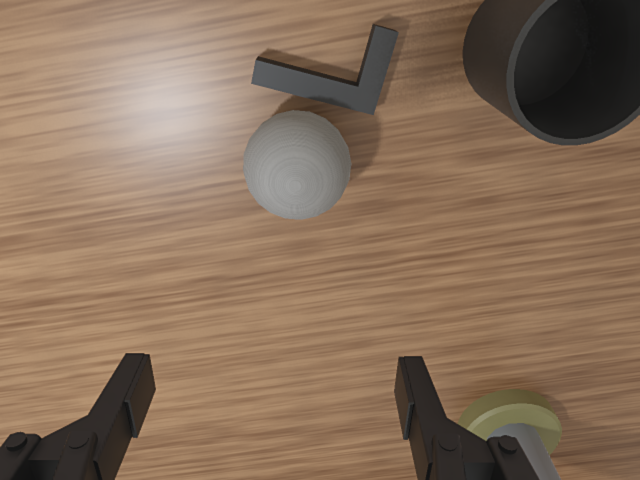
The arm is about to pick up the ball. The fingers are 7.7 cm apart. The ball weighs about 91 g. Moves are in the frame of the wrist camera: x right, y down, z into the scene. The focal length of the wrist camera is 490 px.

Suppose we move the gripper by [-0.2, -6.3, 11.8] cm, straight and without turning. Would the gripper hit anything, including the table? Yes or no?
No

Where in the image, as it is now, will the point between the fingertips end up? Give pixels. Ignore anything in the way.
[291, 202]
